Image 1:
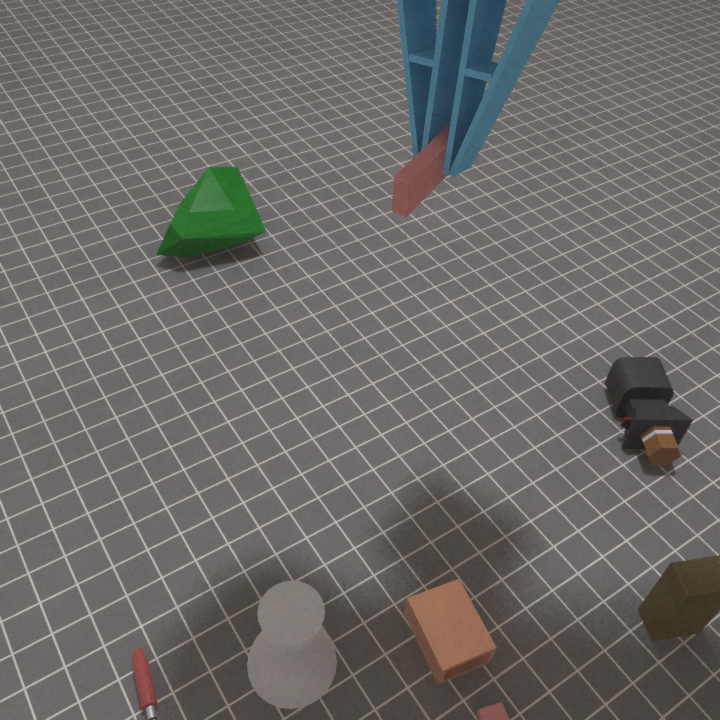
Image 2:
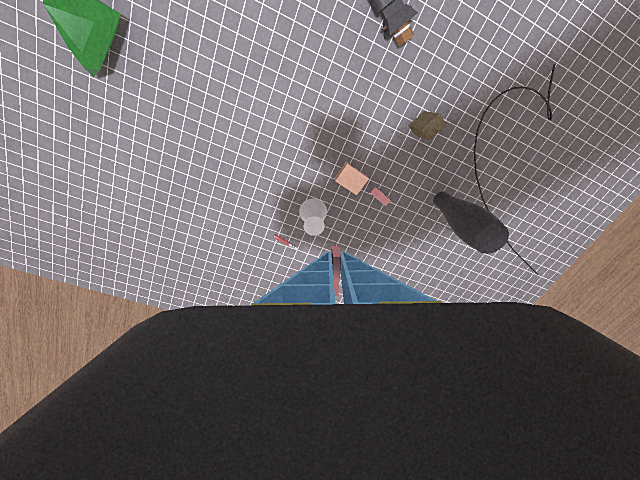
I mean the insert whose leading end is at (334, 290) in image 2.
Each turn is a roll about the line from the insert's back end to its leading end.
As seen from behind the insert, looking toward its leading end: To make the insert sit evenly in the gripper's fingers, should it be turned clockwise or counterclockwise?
clockwise
